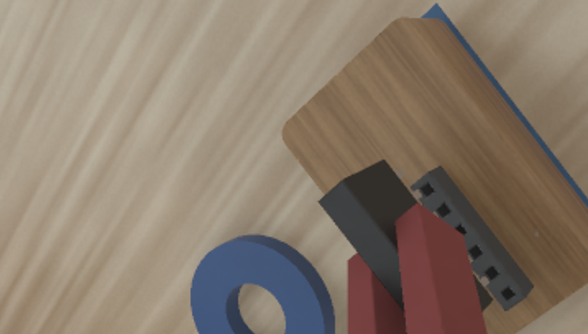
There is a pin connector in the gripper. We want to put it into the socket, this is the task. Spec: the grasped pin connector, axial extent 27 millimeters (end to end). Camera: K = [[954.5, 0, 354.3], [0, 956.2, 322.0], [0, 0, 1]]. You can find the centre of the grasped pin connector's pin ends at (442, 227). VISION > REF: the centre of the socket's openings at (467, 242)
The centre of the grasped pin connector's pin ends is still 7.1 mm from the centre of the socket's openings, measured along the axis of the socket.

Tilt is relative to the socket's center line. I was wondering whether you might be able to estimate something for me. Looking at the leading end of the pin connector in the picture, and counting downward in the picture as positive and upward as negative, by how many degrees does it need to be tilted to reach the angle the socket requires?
+3°
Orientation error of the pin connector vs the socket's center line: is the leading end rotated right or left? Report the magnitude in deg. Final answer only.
3 degrees right
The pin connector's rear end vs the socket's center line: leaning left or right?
Left
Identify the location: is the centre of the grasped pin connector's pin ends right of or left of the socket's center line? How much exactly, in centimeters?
0.31 cm left
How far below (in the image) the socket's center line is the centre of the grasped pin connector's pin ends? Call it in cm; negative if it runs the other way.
-0.41
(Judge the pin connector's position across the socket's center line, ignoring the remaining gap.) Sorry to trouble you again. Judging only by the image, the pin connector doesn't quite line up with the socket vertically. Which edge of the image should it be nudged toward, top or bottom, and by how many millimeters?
Bottom, 4.1 mm
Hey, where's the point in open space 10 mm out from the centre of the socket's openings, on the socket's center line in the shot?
(454, 253)
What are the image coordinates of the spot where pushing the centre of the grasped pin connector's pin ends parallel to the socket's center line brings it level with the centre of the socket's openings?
(452, 220)
